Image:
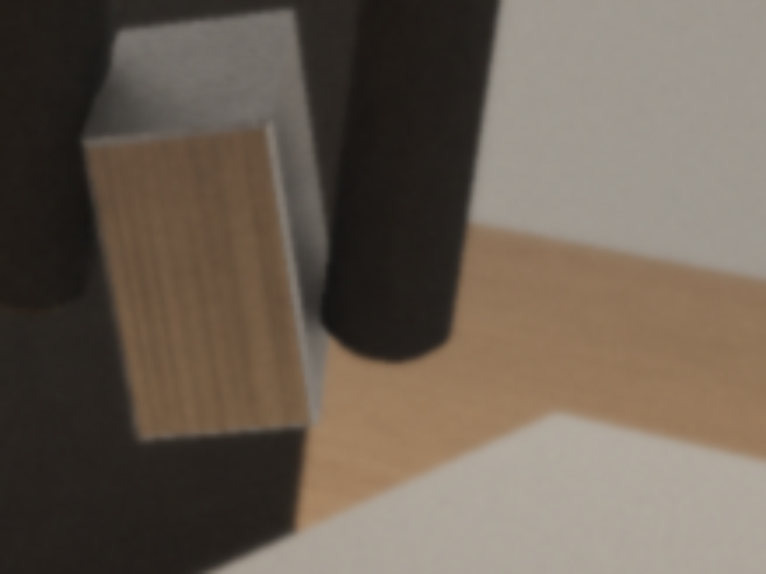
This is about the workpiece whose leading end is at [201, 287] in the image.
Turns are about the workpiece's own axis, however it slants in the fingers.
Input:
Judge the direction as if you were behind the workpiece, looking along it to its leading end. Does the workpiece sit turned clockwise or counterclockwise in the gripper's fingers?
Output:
clockwise
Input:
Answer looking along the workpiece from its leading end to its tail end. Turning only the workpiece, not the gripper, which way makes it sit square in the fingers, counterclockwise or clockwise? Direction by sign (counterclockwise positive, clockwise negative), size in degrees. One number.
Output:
-14
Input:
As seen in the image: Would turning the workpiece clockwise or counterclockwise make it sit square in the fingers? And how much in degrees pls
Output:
14° clockwise
